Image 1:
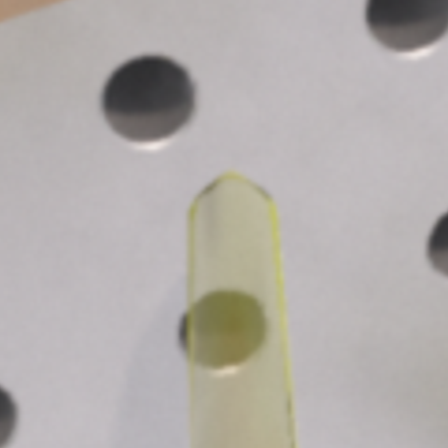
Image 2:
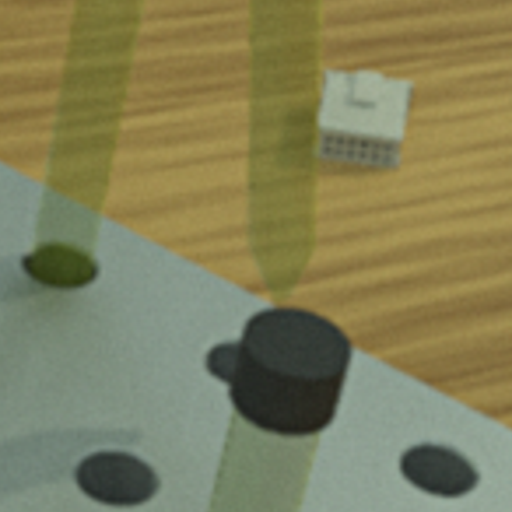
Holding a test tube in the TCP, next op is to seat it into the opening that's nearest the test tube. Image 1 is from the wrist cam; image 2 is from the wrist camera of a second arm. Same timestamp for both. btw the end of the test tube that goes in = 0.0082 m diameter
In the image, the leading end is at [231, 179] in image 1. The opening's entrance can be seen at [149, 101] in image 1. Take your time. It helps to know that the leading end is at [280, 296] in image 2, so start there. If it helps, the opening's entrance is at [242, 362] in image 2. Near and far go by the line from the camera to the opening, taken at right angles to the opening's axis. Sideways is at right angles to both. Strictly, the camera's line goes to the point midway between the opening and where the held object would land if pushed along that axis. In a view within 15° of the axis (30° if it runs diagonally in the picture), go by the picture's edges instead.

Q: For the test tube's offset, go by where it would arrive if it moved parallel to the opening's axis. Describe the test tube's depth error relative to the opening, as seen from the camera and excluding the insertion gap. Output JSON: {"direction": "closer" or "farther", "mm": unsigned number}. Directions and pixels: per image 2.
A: {"direction": "closer", "mm": 5.1}
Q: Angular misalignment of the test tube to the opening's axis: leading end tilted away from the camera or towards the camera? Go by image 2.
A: towards
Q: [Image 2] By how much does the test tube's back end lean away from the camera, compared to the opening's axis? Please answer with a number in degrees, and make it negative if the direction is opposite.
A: 3.4
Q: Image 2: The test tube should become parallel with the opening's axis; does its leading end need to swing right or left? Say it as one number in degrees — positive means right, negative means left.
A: -11.2
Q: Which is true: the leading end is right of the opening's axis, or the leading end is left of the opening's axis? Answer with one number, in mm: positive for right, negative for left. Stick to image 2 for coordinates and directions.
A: 2.6
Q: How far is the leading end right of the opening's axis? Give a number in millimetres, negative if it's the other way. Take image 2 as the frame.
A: 2.6
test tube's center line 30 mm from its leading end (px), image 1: [239, 359]
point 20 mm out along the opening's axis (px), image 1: [187, 183]
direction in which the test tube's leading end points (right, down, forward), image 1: [0.00, -0.44, 0.90]
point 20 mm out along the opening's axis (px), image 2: [273, 234]
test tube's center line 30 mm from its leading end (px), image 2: [284, 72]
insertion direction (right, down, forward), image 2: [-0.21, 0.86, 0.47]
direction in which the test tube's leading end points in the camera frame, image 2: [-0.02, 0.91, 0.41]
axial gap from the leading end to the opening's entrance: 14.8 mm
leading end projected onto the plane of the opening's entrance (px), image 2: [256, 392]
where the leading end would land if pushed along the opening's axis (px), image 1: [200, 119]
